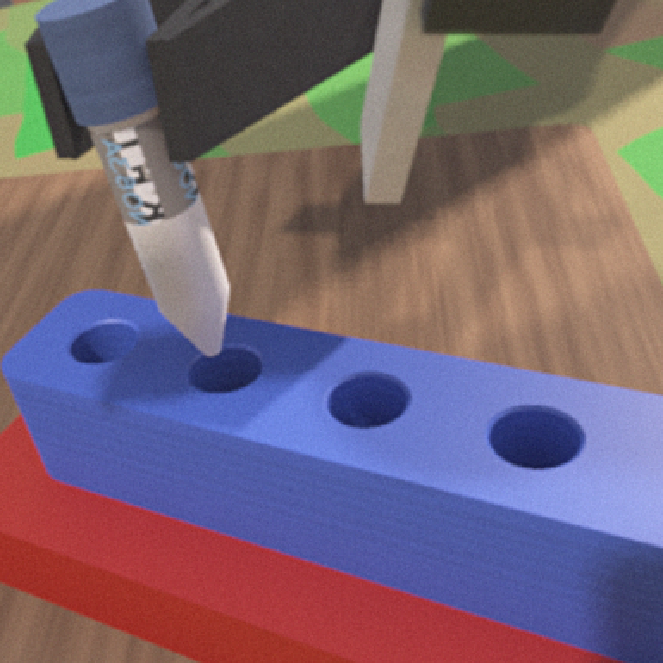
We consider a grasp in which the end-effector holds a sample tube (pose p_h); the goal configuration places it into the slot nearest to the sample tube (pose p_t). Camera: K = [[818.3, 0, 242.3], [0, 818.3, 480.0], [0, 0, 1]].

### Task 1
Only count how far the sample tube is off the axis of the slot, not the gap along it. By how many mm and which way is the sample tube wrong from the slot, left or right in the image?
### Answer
1.6 mm left

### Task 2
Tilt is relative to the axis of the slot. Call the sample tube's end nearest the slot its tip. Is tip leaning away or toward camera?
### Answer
toward

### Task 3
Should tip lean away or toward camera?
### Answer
away

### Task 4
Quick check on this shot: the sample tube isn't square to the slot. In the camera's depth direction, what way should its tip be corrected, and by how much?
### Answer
Away from the camera, 3°

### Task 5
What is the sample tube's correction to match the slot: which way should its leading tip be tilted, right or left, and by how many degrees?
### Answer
Left, 7 degrees

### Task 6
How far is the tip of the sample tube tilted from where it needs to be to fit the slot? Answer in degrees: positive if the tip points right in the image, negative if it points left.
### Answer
+7°
